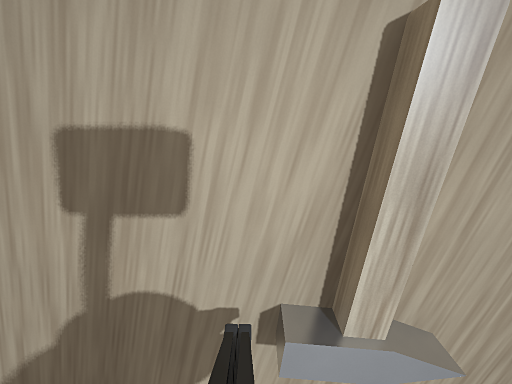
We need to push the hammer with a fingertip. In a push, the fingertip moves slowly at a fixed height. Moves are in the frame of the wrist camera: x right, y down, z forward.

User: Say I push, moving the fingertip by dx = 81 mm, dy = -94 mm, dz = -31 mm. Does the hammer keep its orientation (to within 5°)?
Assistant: No
